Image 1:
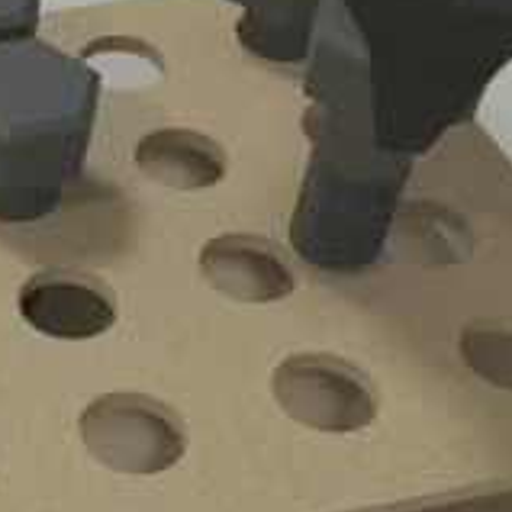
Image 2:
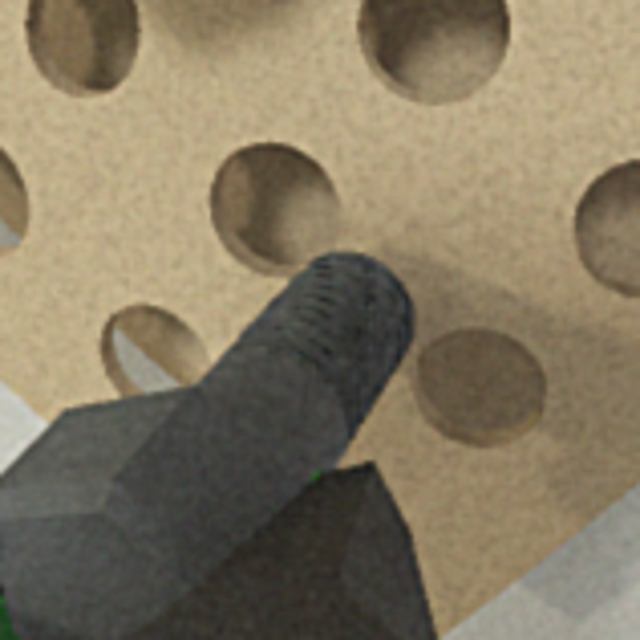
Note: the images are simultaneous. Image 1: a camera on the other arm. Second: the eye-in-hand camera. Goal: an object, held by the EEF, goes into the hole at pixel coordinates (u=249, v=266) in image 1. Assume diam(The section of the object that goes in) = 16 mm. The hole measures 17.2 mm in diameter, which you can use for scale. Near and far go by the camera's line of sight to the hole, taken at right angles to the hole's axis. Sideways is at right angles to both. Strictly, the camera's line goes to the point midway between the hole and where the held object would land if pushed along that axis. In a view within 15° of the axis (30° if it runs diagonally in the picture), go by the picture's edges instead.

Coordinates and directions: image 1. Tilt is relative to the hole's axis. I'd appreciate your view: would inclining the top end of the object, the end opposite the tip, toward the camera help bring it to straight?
No
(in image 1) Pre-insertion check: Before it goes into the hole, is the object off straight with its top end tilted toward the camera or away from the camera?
Its top end is tilted 6° toward the camera.
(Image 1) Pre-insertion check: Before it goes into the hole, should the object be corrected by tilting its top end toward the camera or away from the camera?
Its top end should be tilted 6° away from the camera.
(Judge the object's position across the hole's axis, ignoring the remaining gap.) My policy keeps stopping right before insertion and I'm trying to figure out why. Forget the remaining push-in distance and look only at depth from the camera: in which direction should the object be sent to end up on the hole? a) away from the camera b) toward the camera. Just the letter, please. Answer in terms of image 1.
b
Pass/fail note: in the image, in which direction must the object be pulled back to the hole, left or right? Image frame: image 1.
Left
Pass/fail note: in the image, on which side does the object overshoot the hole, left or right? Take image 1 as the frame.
Right
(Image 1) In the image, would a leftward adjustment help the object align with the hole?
Yes
